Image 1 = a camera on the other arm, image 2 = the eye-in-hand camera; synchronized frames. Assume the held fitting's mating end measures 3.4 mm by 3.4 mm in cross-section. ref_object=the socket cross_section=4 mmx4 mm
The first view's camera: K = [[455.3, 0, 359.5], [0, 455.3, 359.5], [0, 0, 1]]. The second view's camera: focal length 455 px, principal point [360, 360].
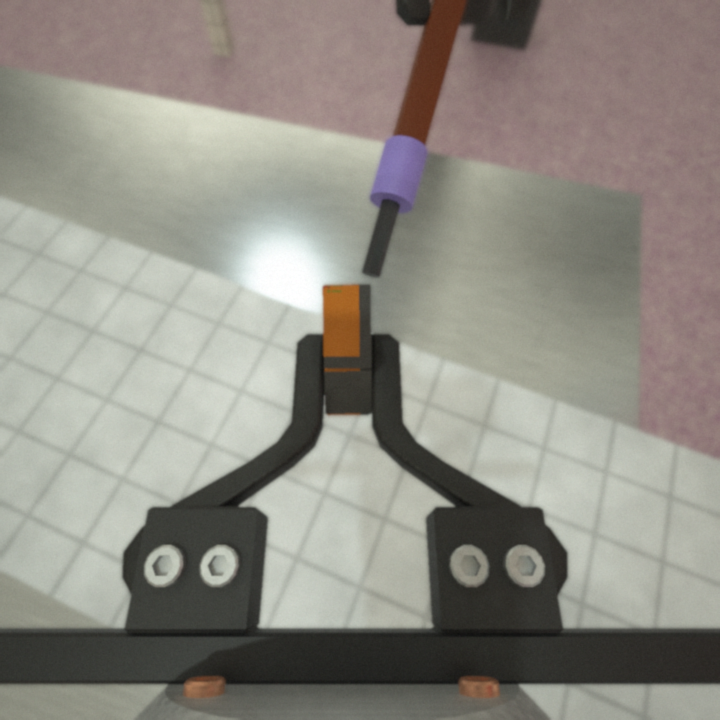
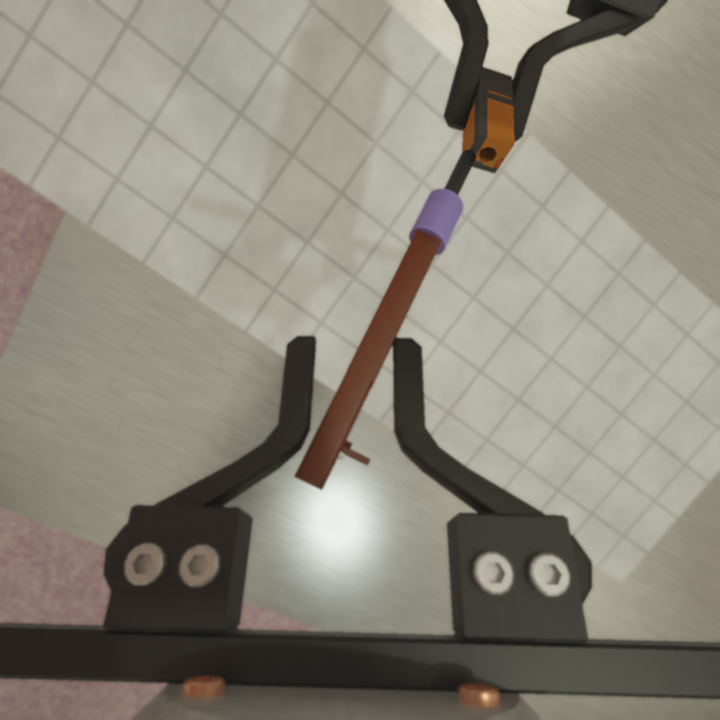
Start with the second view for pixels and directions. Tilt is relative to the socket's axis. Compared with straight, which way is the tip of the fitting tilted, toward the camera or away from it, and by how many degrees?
Toward the camera, 3°
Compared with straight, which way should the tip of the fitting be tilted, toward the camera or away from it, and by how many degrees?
Away from the camera, 3°
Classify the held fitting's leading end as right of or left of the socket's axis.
left
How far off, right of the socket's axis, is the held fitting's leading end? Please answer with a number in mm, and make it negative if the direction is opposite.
-4.0
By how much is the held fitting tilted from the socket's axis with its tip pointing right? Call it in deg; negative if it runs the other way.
20
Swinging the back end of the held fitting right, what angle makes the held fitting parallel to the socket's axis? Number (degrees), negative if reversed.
20
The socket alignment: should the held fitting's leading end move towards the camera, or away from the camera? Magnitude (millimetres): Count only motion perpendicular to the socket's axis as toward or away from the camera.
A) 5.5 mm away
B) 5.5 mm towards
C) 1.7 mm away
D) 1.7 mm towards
C
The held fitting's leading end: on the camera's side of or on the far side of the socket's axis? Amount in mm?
1.7 mm to the camera's side
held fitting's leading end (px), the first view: [370, 275]
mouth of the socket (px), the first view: [347, 284]
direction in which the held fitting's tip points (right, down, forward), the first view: [-0.27, 0.96, -0.02]
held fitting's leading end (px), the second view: [468, 155]
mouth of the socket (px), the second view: [487, 154]
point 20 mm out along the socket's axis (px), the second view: [487, 223]
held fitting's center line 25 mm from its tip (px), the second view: [425, 244]
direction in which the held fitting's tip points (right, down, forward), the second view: [0.43, -0.87, 0.26]
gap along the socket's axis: 1.8 mm
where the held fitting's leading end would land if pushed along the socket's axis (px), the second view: [469, 150]
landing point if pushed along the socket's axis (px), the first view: [370, 284]
